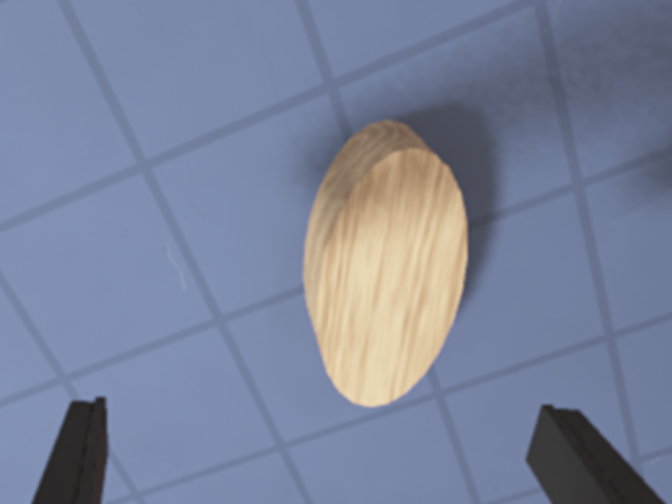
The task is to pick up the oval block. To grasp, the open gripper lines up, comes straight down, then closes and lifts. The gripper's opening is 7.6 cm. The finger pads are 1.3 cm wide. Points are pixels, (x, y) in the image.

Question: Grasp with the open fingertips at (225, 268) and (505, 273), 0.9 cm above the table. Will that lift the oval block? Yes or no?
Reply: Yes
